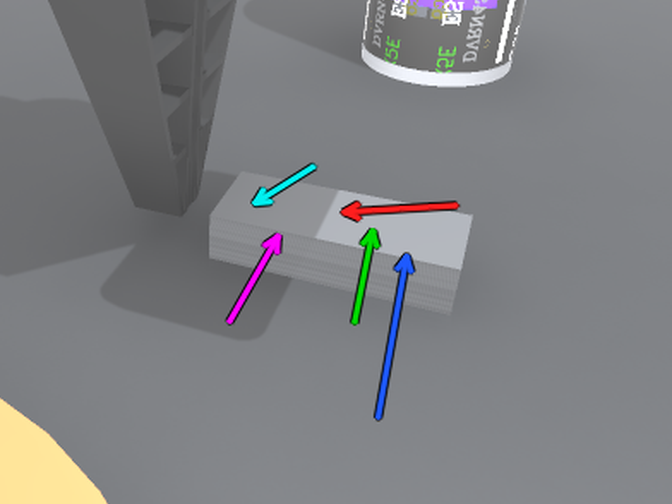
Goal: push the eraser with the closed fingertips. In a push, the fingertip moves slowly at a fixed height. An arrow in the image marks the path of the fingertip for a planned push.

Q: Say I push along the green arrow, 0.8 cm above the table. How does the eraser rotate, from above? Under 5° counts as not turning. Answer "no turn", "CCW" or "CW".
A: CCW
